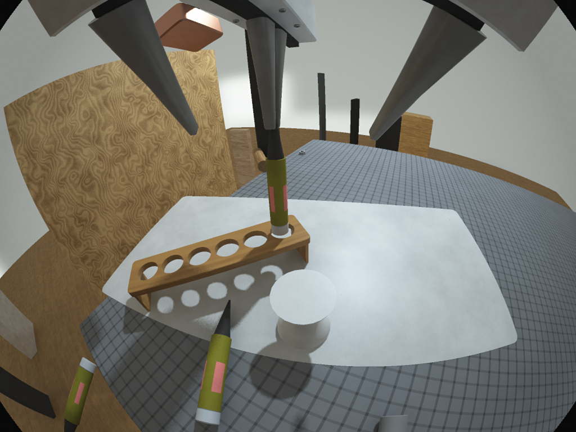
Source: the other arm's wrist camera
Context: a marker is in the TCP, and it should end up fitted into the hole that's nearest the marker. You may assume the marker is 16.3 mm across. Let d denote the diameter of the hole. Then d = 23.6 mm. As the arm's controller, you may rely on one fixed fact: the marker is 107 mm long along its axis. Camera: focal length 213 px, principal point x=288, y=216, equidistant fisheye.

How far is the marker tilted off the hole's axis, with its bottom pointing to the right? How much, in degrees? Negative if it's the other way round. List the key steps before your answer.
Bottom at x=280, y=231
50 mm back along its center line: x=277, y=181
If it were straight, that would be at x=274, y=184
The difference has a component of 2.7 px to the right
At about 1.21 px/mm, that's 2.7 / 1.21 = 2.2 mm
Its top leans asin(2.2 / 50) = 3° that way, so its bottom points to the left
=> -3
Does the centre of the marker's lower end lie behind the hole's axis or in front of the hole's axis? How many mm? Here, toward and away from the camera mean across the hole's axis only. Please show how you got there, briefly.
Bottom at x=280, y=231, hole at x=282, y=230
Gap along the axis ≈ 1.0 mm
Pushed straight in, it lands at x=280, y=232
Its miss has a component of 1.9 px toward the viewer
Scale that way ≈ 0.66 px/mm
Offset = 1.9 / 0.66 = 2.9 mm
=> 2.9 mm in front
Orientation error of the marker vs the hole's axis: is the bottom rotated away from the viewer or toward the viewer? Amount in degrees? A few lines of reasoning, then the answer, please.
If it were straight, the marker would be seen about 51° from end-on
It's seen about 57° from end-on
Its top leans 57 - 51 = 6° away from the viewer, so its bottom points toward the viewer
=> 6° toward
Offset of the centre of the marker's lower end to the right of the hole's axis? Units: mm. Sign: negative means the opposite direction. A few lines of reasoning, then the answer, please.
Bottom at x=280, y=231, hole at x=282, y=230
Gap along the axis ≈ 1.0 mm
Pushed straight in, it lands at x=280, y=232
Its miss has a component of 2.4 px to the left
Scale that way ≈ 1.05 px/mm
Offset = 2.4 / 1.05 = 2.3 mm
=> -2.3
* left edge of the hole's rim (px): x=270, y=231
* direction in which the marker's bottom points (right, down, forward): [0.04, 0.87, 0.49]
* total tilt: 7°
